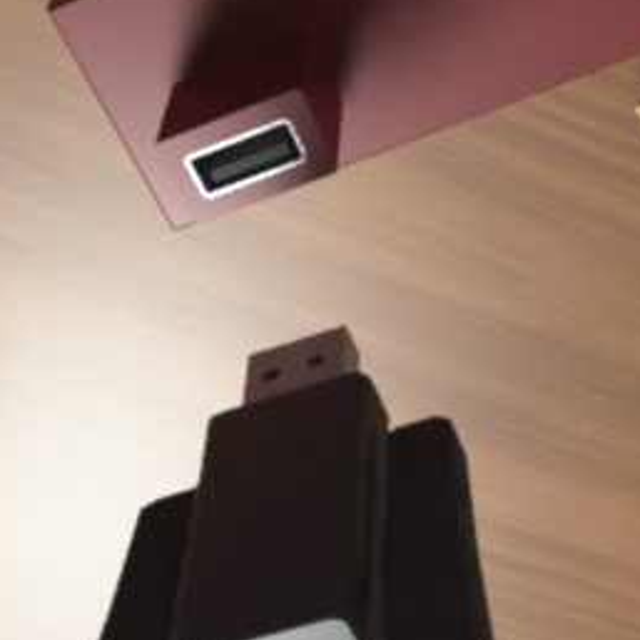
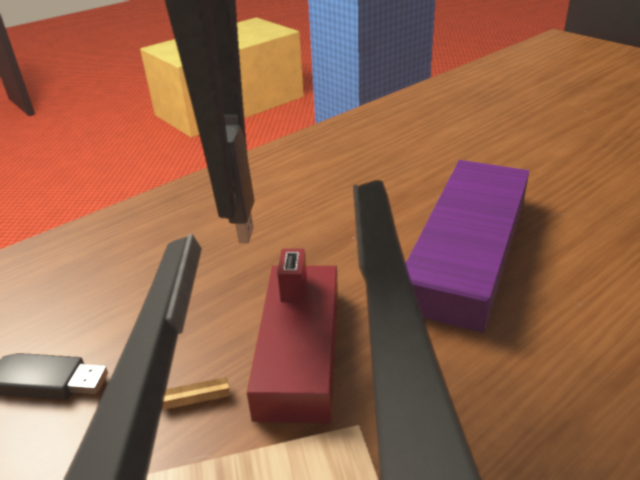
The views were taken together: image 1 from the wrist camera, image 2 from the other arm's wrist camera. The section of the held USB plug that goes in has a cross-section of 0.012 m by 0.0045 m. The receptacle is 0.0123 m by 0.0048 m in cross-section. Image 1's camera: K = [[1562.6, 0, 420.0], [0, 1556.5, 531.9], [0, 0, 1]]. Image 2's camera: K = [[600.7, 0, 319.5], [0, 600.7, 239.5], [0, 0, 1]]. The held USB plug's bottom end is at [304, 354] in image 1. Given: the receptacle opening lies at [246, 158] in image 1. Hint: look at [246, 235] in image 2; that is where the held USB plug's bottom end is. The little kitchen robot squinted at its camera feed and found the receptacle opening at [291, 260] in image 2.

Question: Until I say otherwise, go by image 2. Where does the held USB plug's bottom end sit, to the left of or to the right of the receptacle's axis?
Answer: Left
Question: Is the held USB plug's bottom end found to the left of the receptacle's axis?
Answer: Yes
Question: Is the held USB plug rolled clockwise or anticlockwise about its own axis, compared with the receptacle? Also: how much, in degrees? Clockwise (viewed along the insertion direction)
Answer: Clockwise, 2°
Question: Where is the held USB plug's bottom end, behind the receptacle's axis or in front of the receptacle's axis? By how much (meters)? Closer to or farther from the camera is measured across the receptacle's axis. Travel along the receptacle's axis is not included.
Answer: Behind, 0.0042 m
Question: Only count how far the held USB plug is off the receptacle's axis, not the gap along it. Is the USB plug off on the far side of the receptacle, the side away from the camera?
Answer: Yes
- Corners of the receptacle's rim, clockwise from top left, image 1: [187, 159], [286, 121], [304, 158], [207, 195]
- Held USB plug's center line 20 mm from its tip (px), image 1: [294, 464]
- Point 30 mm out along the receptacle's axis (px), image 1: [219, 297]
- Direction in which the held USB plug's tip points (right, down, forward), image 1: [-0.01, -0.66, 0.75]
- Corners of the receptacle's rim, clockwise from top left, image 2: [287, 252], [297, 252], [295, 269], [284, 269]
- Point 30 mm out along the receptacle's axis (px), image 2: [285, 203]
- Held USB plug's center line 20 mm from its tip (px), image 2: [239, 196]
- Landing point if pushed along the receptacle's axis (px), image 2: [250, 260]
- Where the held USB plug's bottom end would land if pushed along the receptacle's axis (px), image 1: [310, 292]
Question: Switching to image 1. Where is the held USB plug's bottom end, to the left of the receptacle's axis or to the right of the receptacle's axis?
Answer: Right
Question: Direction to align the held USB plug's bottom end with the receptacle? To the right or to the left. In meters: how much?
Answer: Left, 0.0095 m
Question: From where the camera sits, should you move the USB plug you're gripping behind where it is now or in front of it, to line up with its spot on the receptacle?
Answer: In front
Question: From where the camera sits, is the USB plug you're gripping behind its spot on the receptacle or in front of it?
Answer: Behind
